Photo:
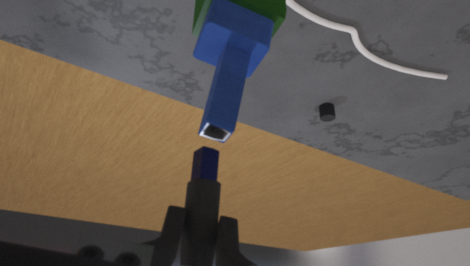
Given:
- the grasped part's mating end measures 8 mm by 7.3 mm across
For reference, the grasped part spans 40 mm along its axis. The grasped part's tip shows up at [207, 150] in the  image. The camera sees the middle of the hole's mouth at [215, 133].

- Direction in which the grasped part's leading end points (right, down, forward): [0.06, -0.92, 0.38]
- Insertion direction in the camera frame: [0.18, -0.85, 0.50]
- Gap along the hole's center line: 4.4 mm
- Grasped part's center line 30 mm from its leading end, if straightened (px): [187, 231]
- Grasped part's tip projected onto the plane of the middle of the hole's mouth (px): [209, 140]
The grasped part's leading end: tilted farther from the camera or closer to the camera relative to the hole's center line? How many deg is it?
Closer, 7°
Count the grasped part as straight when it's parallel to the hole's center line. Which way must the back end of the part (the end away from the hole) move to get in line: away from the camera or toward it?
Toward it
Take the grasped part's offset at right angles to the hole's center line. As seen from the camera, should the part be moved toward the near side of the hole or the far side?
near
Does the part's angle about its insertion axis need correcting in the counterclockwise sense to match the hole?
Yes.
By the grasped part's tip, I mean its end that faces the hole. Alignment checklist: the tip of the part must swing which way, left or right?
right
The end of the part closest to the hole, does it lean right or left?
It leans left.
